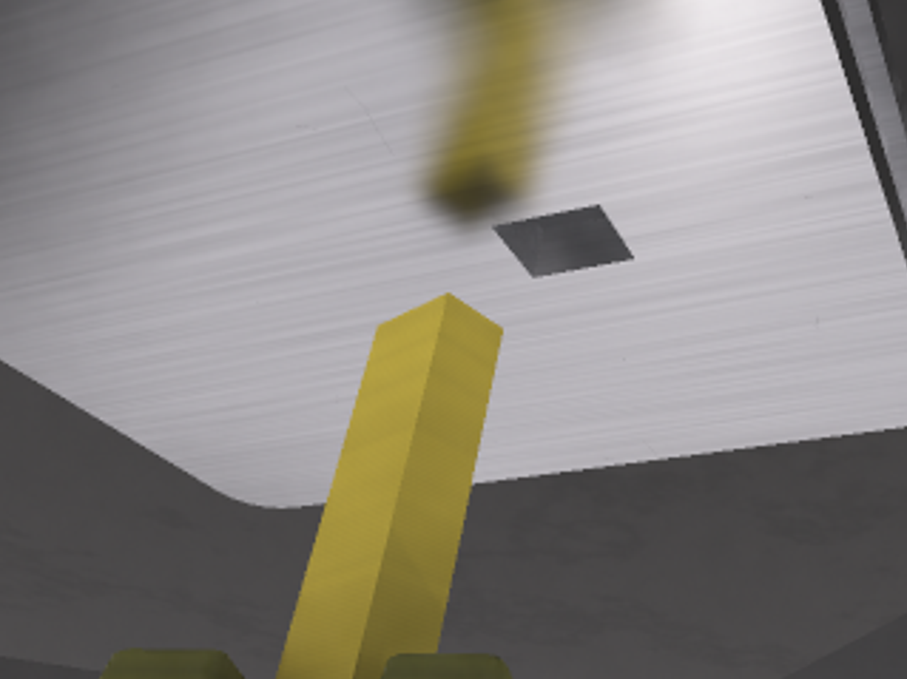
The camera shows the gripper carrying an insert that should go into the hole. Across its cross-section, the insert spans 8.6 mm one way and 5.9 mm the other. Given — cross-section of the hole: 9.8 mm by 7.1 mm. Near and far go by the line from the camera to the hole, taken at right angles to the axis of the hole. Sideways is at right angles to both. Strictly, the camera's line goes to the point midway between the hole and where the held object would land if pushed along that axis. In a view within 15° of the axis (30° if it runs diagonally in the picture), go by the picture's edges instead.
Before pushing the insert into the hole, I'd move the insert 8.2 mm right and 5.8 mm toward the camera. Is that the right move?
No. Twist the insert 16 degrees clockwise, as seen from its back end. Then make that move, and push it straight in.
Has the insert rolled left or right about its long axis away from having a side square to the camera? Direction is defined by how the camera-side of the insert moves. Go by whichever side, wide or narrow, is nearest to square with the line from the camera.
Right
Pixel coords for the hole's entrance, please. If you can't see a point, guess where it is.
(564, 243)
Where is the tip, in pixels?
(440, 327)
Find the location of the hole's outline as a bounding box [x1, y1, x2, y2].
[491, 204, 635, 278]
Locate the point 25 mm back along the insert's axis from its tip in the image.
(367, 620)
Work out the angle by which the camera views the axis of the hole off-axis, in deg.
51 degrees
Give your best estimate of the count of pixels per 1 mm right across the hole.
12.2
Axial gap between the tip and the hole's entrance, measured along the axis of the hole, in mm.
7.1 mm
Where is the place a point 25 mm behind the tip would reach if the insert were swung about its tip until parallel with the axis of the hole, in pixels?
(364, 618)
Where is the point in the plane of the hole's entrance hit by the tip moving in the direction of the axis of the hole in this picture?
(457, 260)
